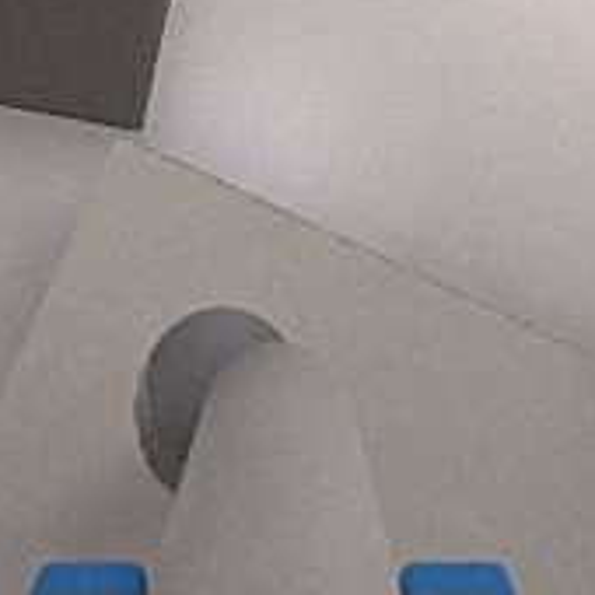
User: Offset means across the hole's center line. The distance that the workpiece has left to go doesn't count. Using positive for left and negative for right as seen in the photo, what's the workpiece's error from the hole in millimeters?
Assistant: -7.6 mm
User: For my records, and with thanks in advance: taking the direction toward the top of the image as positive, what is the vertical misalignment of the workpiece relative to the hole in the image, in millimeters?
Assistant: -2.8 mm
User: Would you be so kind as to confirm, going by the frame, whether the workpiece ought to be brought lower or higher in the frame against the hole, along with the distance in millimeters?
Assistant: Higher, 2.8 mm
